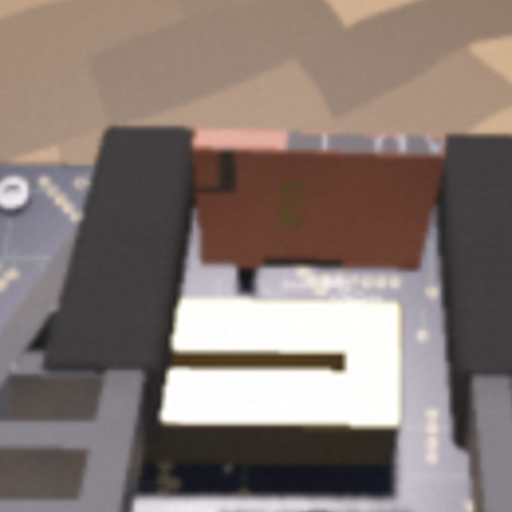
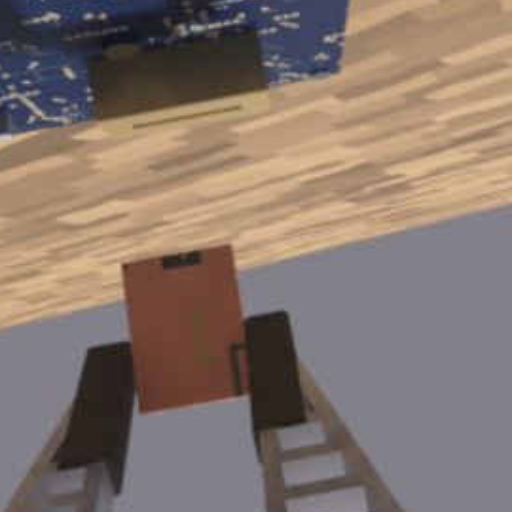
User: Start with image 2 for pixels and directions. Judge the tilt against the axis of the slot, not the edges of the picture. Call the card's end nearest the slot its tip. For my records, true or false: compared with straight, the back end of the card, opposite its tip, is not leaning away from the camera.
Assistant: True
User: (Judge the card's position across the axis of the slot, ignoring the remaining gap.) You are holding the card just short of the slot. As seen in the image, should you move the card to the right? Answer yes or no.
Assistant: Yes
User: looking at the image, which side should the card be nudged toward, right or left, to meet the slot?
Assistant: right
